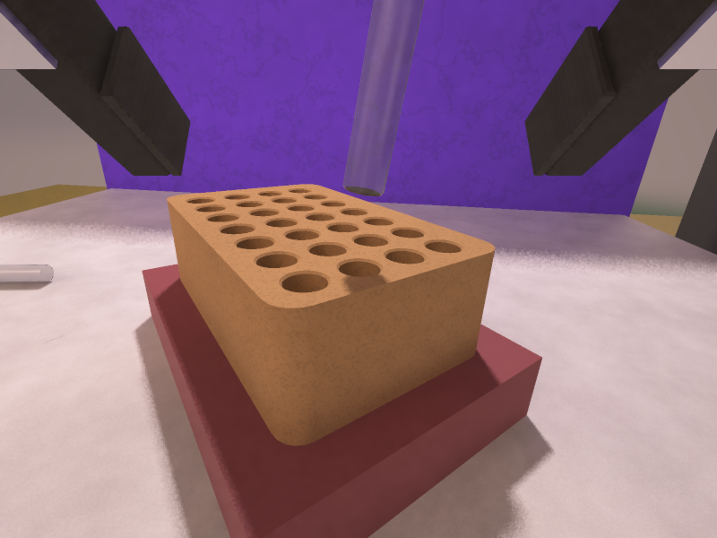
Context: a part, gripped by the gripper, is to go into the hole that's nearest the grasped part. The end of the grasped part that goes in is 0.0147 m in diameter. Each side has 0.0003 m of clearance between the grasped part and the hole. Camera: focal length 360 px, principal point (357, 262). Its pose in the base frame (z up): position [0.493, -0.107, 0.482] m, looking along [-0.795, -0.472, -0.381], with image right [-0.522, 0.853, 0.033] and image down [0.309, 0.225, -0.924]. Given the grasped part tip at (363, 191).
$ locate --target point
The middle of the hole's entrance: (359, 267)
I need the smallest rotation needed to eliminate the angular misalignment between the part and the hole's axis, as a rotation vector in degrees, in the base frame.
[7, 4, 0]
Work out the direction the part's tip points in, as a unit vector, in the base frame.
[0.07, -0.13, -0.99]
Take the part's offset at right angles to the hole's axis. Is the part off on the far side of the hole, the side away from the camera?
Yes
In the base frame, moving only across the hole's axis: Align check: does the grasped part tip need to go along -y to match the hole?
no
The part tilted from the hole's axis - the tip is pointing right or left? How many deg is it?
9° left
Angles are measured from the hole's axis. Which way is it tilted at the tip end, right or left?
left
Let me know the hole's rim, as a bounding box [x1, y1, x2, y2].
[338, 259, 380, 275]
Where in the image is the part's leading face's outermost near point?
(362, 195)
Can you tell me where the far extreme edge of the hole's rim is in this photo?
(360, 259)
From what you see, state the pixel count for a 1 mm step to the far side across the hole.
1.1
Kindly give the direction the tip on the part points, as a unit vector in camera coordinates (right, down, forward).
[-0.18, 0.91, 0.38]
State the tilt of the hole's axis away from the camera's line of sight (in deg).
67
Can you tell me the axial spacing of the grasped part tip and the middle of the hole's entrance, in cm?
2.67
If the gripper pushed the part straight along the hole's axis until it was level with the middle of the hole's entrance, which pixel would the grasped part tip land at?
(360, 260)
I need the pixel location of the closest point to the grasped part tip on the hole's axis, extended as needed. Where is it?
(362, 194)
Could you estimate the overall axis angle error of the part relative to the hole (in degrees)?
9
